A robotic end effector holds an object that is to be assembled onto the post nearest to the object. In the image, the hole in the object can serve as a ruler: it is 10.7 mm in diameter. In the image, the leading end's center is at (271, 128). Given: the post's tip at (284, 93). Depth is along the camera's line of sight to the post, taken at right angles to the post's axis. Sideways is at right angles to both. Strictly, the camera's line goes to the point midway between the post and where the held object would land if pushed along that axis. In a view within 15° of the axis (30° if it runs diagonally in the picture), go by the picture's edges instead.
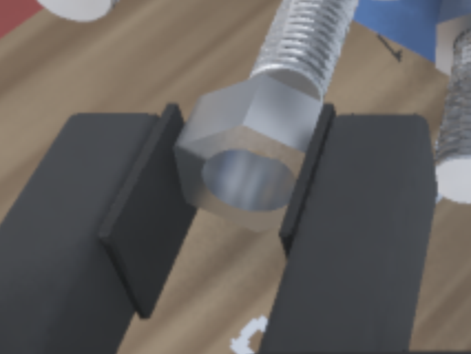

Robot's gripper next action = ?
It's lined up and straight, so slide it straight on.
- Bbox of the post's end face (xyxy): [246, 65, 322, 120]
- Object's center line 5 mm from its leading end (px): (259, 158)
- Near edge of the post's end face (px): (294, 68)
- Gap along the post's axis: 6.0 mm
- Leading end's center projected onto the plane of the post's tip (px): (284, 94)
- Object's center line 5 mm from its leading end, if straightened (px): (259, 158)
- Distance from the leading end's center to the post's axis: 0.1 mm
